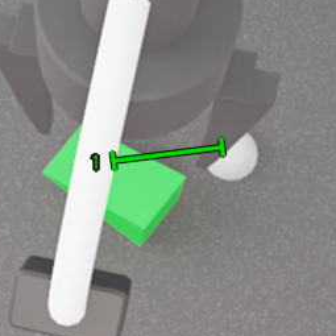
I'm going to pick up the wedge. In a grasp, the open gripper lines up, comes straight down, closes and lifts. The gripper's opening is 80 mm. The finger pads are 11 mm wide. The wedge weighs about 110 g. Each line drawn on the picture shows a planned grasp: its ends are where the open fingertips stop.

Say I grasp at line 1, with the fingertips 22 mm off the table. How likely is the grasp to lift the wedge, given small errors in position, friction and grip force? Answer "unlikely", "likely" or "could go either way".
unlikely
